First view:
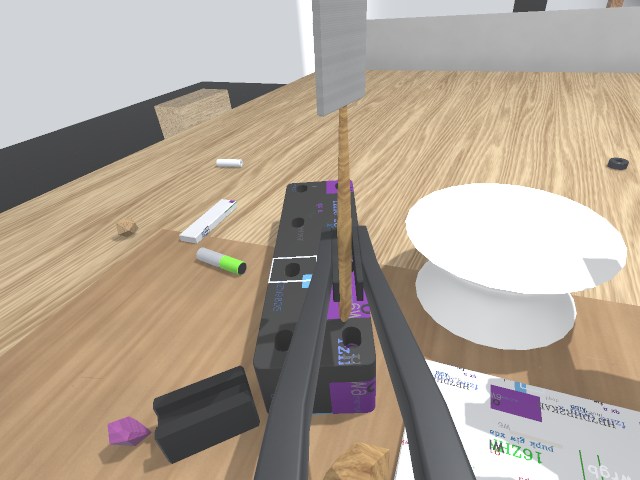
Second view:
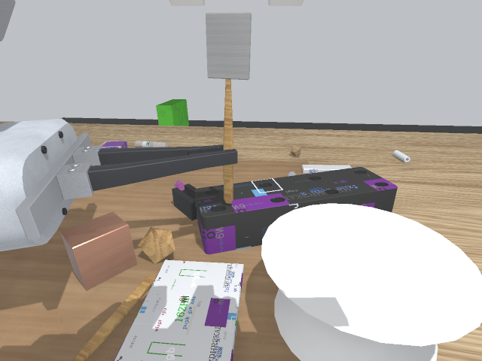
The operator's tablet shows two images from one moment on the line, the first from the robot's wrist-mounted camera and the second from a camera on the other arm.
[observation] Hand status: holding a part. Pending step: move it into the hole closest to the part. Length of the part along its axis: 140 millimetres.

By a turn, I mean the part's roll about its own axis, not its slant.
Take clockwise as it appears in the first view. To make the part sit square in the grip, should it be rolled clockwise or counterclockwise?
counterclockwise

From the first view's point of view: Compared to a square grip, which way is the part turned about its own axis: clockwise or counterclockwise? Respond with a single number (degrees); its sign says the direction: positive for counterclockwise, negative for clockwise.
-30

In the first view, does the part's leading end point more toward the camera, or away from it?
away
